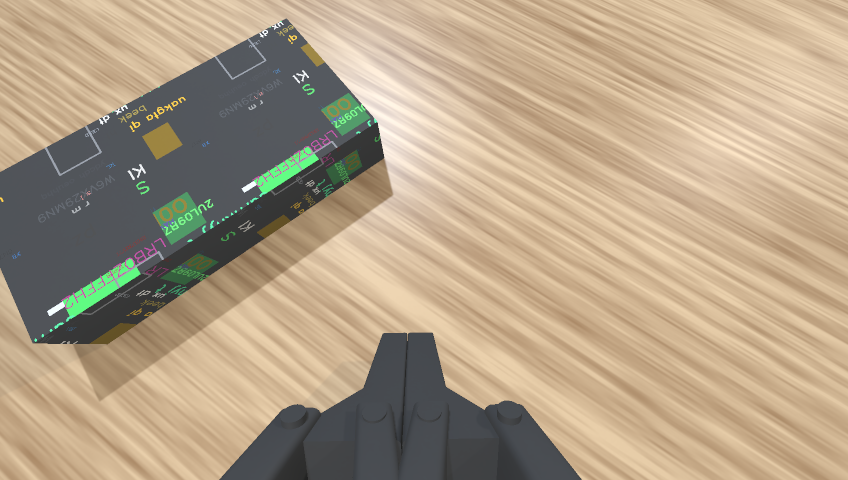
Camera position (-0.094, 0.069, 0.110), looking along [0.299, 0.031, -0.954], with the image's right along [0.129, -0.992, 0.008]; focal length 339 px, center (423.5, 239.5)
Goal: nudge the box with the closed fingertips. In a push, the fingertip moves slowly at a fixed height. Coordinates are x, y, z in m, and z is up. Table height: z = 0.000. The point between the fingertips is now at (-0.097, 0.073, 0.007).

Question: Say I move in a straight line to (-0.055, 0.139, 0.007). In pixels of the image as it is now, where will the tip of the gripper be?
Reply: (229, 197)

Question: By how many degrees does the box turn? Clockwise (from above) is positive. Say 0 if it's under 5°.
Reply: 0

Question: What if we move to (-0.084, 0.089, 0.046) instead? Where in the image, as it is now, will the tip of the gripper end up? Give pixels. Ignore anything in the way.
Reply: (326, 278)

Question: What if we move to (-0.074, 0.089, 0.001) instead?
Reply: (369, 275)

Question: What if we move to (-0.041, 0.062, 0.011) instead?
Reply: (465, 179)
